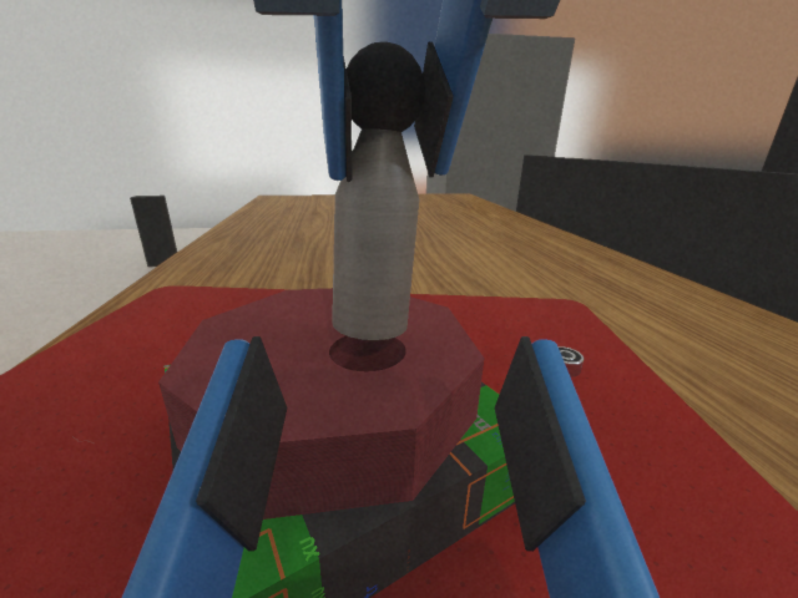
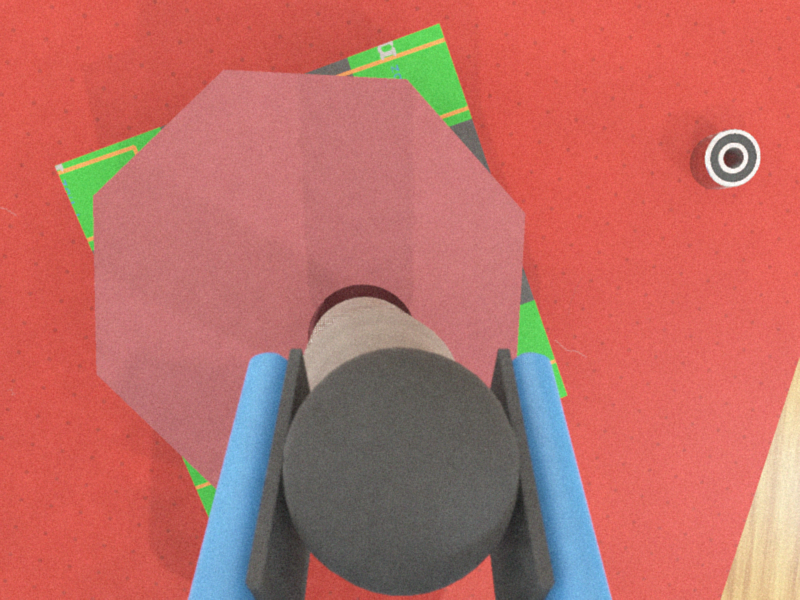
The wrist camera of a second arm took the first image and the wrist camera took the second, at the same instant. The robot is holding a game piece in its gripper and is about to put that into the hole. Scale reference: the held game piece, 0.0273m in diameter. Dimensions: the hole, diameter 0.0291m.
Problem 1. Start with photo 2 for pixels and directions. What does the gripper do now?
Tilt the game piece's back end 4.1° left and 2.4° toward the bottom of the picture, pivoting on its leading end. Move the game piece 0.8 mm left and 1.4 mm toward the top of the picture. Then push it straight in.
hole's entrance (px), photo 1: (367, 349)
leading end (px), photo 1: (370, 324)
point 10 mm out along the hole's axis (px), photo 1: (367, 326)
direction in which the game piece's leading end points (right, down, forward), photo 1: [-0.07, 0.94, 0.35]
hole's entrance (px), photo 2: (362, 338)
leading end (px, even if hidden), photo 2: (364, 352)
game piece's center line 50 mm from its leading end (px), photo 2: (381, 403)
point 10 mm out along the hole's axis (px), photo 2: (361, 345)
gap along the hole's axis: 11.4 mm
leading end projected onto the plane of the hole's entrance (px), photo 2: (365, 343)
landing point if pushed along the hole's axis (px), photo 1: (370, 351)
